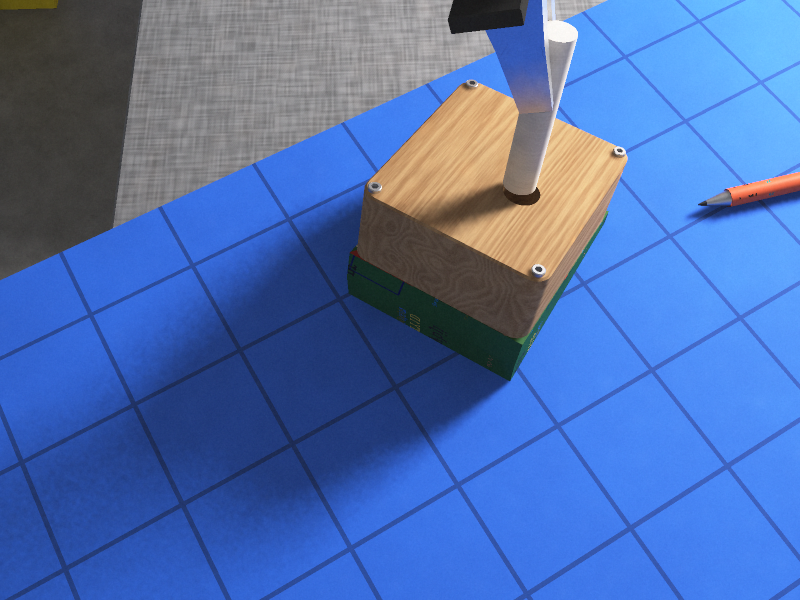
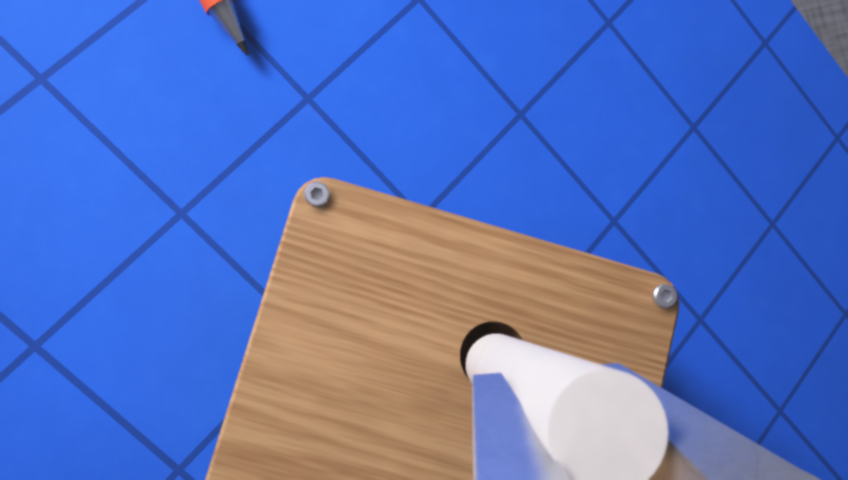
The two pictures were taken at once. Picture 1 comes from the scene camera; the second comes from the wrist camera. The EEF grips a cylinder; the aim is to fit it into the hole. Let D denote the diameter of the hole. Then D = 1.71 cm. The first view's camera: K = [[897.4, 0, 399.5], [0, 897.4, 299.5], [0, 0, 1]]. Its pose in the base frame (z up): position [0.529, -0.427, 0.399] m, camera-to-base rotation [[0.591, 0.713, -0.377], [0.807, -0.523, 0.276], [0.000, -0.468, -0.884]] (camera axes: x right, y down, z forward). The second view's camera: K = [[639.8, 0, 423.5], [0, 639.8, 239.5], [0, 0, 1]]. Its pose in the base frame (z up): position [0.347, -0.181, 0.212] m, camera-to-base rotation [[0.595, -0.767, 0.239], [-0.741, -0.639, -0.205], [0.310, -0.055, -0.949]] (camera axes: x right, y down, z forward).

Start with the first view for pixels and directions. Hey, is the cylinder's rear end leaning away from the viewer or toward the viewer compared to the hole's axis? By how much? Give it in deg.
Away, 2 deg
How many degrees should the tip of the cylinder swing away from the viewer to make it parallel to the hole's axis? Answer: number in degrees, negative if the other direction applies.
2
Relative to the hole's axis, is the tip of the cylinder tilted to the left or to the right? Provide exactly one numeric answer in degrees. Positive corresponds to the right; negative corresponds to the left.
2
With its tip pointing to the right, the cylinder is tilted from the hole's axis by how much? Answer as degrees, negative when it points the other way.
2
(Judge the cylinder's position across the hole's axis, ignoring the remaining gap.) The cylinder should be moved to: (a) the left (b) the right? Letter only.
b
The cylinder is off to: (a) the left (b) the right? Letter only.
a
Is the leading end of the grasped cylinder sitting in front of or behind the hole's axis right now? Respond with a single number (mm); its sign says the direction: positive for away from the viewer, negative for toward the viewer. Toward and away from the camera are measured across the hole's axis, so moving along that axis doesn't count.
0.1
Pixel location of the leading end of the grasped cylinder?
(519, 183)
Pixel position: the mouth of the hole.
(521, 192)
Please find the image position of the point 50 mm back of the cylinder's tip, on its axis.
(543, 90)
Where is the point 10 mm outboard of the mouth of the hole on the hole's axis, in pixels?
(526, 175)
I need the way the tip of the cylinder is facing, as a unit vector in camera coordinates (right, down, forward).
[-0.09, 0.66, 0.75]
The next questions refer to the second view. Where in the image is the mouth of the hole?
(493, 355)
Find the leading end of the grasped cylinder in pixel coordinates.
(496, 365)
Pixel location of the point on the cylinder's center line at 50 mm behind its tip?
(550, 396)
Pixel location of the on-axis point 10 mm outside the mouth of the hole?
(502, 358)
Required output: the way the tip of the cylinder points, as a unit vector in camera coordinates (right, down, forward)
[-0.06, 0.09, 0.99]
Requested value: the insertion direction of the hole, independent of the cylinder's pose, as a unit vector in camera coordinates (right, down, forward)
[-0.10, 0.12, 0.99]
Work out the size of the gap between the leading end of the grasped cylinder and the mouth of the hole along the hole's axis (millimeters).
4.3 mm
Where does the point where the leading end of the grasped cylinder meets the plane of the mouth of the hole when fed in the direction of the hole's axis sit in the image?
(493, 363)
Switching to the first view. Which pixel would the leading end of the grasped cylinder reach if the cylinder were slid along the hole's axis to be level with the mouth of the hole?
(517, 190)
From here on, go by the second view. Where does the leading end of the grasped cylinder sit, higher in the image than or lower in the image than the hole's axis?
Lower
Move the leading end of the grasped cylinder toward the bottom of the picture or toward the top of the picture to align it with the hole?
Up
